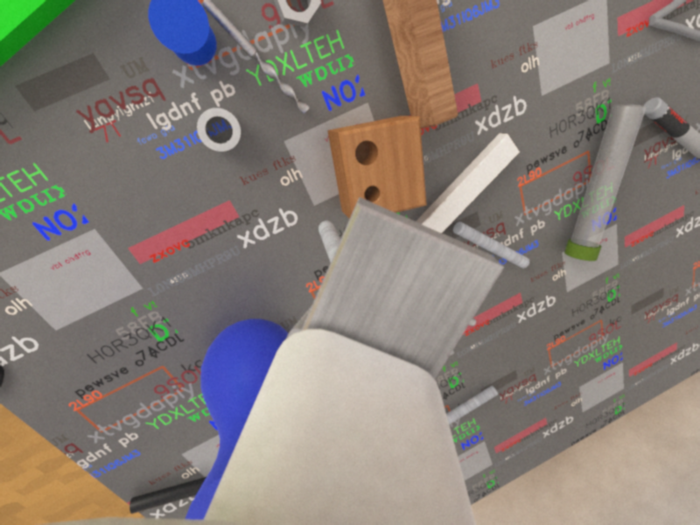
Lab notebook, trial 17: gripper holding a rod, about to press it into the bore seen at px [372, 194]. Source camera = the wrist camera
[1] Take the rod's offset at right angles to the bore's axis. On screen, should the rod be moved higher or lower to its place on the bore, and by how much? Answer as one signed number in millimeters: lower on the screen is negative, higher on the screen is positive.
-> +17 mm

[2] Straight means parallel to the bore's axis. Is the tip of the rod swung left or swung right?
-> It's swung right.

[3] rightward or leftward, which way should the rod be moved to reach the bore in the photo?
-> rightward

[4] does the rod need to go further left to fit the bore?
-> no

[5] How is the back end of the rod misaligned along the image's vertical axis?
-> Tilted down
